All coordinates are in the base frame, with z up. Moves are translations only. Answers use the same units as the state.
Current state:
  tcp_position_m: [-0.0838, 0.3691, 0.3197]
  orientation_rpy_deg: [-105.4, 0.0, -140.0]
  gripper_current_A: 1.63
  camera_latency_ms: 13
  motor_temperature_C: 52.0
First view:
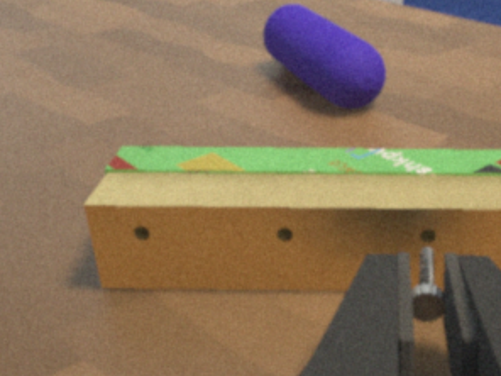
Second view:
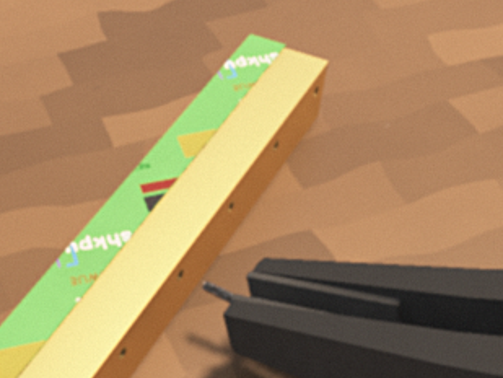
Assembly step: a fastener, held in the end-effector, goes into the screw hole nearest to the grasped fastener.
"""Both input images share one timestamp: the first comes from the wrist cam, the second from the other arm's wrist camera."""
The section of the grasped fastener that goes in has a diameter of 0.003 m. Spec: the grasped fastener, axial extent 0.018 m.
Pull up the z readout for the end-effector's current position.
0.3197
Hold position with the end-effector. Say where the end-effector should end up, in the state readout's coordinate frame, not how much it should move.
[-0.0838, 0.3691, 0.3197]
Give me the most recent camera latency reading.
13 ms
